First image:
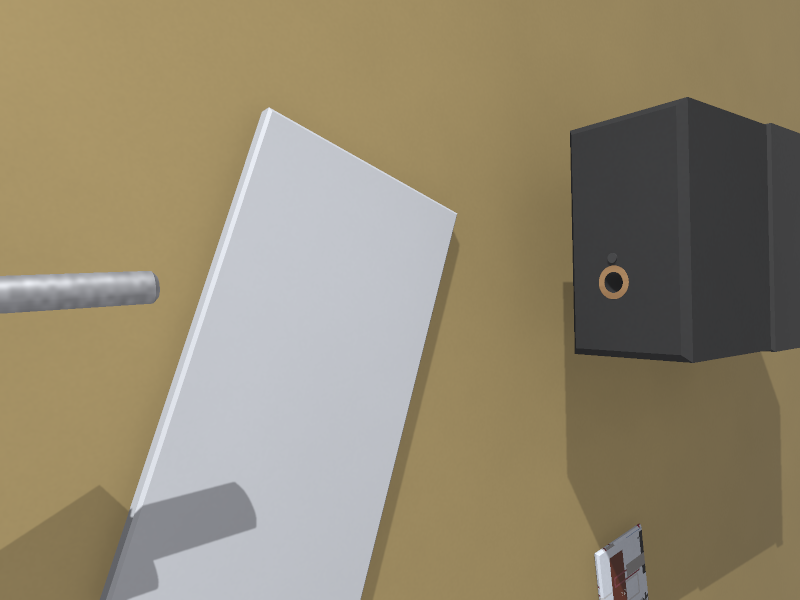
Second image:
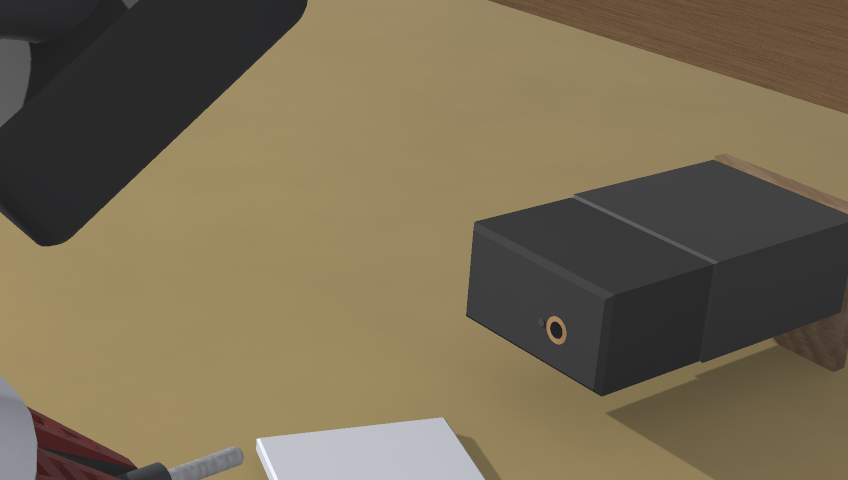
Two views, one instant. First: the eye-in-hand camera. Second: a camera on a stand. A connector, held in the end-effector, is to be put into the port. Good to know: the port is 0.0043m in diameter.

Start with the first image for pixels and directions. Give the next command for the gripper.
Tilt the connector's rear end 2° up in the image, pivoting on its tip. Shift the connector 5.4 mm towards the camera. Then slide it straight in.
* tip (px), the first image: (156, 286)
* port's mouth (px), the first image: (613, 282)
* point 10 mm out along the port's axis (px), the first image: (583, 282)
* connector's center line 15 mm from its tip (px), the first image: (10, 294)
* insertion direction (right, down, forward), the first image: [0.80, -0.02, 0.60]
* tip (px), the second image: (239, 454)
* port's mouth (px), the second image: (556, 330)
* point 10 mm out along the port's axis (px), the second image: (524, 340)
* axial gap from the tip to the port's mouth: 86.9 mm
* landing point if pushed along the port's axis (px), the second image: (554, 350)
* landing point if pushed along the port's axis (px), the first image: (590, 283)

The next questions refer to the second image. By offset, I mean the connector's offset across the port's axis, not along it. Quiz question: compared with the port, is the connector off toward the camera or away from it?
Away from it

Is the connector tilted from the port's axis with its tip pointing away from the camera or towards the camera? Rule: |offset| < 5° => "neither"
neither
